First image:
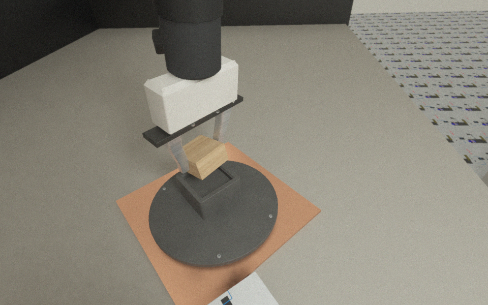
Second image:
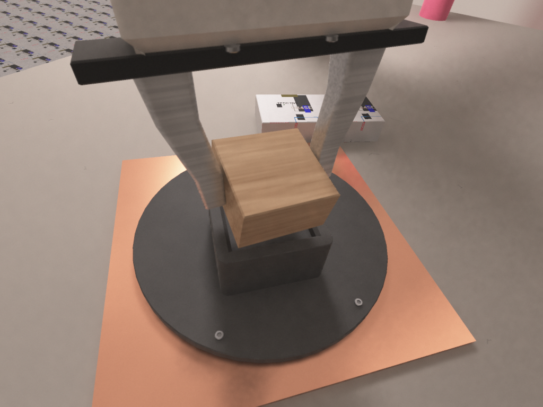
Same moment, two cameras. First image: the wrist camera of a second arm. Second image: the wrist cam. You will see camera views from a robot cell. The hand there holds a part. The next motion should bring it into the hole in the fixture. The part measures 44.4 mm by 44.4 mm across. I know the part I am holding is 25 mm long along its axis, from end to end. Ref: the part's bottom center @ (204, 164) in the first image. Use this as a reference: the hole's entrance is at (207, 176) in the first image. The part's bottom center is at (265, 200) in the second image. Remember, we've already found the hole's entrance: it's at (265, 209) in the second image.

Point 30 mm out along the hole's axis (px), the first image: (204, 159)
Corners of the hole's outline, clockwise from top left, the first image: (182, 175), (212, 159), (232, 177), (202, 196)
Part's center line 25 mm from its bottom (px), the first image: (198, 147)
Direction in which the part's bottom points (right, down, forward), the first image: [0.19, 0.80, 0.57]
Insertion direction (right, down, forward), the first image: [0.04, 0.77, 0.64]
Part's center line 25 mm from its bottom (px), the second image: (274, 166)
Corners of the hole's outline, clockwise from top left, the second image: (219, 187), (291, 178), (316, 234), (231, 248)
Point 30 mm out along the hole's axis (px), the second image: (268, 168)
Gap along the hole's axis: 15.4 mm
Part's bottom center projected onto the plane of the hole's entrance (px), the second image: (264, 219)
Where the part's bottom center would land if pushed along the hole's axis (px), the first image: (205, 172)

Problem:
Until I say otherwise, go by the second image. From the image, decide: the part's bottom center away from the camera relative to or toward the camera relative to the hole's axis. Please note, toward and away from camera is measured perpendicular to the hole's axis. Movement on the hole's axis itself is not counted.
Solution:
Toward

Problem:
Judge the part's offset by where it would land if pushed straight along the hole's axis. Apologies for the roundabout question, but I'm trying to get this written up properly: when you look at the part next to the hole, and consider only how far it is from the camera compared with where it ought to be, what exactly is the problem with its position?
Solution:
It's too close to the camera

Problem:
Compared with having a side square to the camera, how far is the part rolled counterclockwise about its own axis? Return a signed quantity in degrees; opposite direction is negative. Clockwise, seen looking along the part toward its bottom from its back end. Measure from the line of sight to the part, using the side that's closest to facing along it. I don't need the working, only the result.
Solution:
+34

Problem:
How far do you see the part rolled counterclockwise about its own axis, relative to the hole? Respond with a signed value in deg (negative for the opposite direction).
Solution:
+9

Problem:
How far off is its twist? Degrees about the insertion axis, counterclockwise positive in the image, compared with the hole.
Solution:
+9

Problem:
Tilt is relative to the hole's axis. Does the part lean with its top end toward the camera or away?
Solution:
toward

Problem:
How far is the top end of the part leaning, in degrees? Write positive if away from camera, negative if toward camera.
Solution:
-7°

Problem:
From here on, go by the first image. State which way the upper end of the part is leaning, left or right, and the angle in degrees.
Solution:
Left, 7 degrees
